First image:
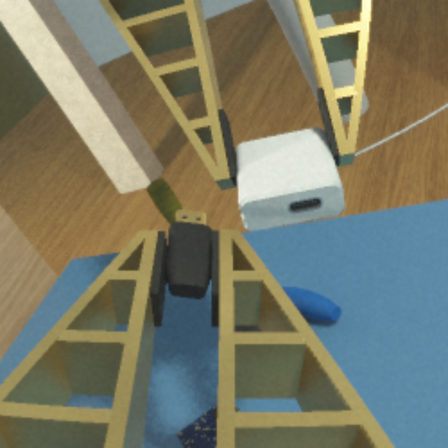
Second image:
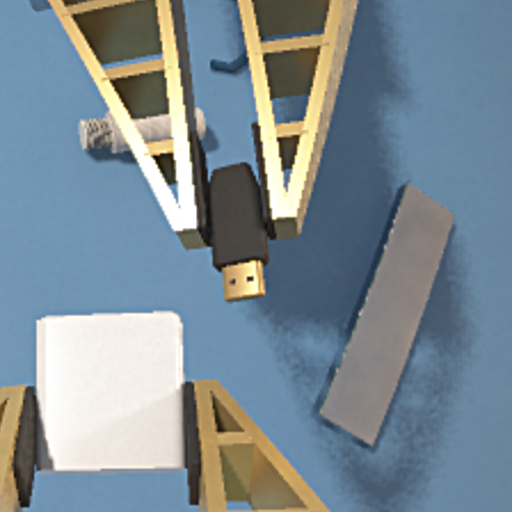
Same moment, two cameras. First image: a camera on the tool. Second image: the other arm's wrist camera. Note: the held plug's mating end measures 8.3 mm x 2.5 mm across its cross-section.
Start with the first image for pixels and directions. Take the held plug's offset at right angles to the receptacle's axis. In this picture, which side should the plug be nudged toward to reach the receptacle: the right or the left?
It should be nudged toward the right.
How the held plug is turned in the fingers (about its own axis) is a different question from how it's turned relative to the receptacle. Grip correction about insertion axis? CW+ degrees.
-10°
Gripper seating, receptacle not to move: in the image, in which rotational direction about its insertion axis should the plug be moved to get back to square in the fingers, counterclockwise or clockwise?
Counterclockwise
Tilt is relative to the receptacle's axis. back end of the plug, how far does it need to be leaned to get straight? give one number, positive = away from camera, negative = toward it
-2°
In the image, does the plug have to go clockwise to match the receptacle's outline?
No.
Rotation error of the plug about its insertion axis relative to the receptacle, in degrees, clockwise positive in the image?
+24
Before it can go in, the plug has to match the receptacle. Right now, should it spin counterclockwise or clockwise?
counterclockwise
